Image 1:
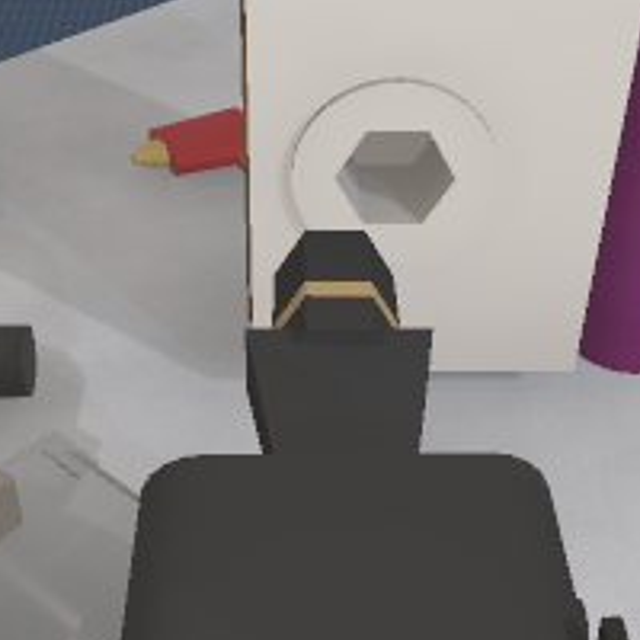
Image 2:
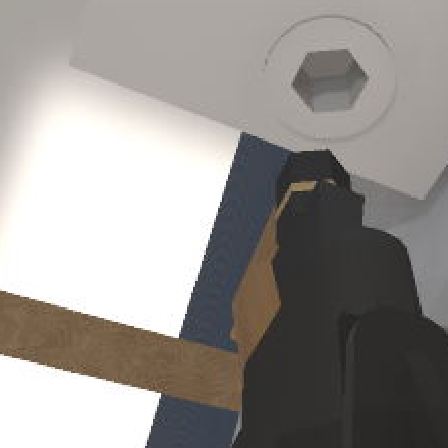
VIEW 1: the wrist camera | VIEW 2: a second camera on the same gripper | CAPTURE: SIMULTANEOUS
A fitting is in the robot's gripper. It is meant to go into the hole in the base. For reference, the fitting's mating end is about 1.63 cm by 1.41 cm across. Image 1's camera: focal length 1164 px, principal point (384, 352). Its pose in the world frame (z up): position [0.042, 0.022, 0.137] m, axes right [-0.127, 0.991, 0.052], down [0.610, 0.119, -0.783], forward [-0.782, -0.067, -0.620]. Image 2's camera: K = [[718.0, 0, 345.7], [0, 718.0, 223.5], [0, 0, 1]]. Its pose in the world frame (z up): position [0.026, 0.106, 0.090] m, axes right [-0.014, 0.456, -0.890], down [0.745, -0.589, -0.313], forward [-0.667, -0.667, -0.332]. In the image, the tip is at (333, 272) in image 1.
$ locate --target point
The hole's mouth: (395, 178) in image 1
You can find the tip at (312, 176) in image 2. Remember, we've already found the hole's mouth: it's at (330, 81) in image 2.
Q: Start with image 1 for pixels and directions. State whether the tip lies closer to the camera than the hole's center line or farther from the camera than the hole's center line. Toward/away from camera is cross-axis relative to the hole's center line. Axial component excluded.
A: closer
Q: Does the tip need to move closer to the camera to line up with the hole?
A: no
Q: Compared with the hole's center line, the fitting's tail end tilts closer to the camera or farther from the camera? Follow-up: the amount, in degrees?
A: 0 deg
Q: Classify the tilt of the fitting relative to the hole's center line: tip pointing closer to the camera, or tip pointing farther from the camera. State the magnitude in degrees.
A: 0 deg
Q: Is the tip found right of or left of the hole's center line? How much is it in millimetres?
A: 10 mm left
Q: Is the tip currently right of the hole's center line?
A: no
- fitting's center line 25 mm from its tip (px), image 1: (340, 392)
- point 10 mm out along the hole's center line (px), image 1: (400, 212)
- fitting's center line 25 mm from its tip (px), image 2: (317, 249)
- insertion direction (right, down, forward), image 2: [-0.07, -0.62, 0.78]
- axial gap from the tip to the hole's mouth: 27 mm
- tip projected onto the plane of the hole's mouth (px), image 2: (308, 115)
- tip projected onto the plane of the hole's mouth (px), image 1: (328, 173)
